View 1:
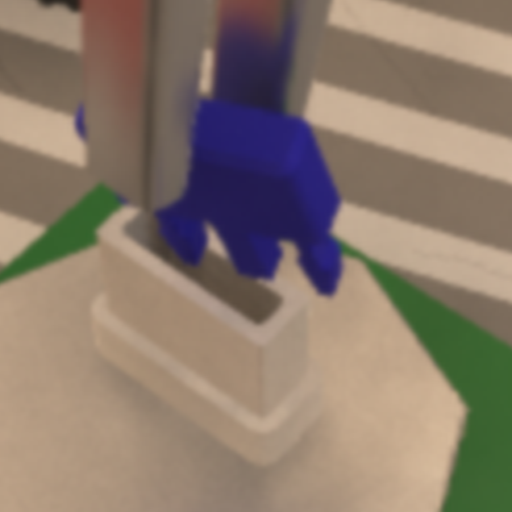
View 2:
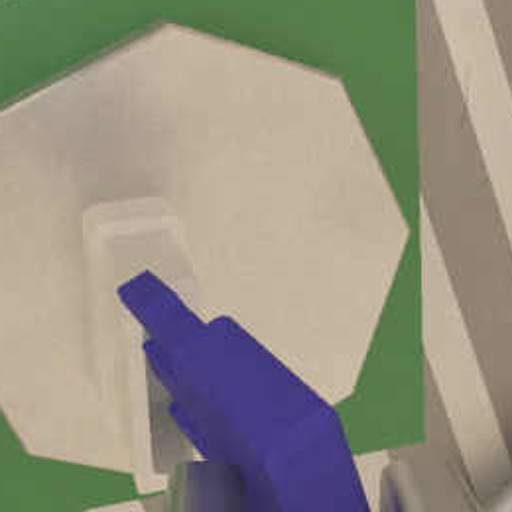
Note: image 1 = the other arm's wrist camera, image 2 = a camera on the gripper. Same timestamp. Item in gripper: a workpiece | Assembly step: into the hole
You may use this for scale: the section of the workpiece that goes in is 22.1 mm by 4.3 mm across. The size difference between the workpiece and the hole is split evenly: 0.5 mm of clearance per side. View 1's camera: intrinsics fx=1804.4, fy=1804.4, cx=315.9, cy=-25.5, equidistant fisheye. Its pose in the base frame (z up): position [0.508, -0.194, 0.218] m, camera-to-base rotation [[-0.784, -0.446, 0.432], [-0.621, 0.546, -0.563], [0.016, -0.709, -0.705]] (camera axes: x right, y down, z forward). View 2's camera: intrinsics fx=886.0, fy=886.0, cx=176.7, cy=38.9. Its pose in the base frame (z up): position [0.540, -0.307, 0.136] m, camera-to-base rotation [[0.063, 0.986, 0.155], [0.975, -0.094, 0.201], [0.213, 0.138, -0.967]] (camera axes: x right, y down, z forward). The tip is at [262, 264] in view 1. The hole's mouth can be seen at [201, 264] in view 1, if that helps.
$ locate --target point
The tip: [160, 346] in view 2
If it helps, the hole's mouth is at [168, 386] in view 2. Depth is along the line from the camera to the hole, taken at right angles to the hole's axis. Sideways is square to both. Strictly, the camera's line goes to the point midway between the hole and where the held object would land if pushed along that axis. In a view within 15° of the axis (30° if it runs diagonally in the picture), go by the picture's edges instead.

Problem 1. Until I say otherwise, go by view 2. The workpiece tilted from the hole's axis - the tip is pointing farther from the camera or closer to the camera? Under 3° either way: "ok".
closer

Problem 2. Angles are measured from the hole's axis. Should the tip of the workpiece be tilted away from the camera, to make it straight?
Yes

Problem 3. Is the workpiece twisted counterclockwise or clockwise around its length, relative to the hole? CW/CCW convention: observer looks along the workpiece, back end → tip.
counterclockwise

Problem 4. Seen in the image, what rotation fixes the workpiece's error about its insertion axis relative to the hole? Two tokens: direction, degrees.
clockwise 18.3

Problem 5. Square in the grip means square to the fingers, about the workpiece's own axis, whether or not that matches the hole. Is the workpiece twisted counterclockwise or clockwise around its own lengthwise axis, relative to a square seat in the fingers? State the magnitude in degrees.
counterclockwise, 20.6°

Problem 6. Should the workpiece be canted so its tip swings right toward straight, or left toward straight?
Right

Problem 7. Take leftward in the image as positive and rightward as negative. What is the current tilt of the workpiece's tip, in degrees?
13.2°

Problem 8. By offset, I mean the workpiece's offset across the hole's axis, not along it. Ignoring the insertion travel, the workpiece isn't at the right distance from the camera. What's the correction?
Move it farther from the camera.

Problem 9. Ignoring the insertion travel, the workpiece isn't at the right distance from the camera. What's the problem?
It's too close to the camera.
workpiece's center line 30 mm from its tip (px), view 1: [196, 140]
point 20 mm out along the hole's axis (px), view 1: [195, 163]
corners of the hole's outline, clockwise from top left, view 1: [118, 230], [146, 205], [287, 299], [259, 327]
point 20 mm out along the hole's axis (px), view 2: [208, 488]
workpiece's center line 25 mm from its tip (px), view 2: [284, 480]
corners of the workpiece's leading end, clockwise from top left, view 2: [115, 288], [148, 268], [202, 399], [172, 420]
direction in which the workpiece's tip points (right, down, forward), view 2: [-0.46, -0.19, 0.87]
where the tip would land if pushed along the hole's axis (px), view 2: [151, 323]
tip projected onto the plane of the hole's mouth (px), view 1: [262, 292]
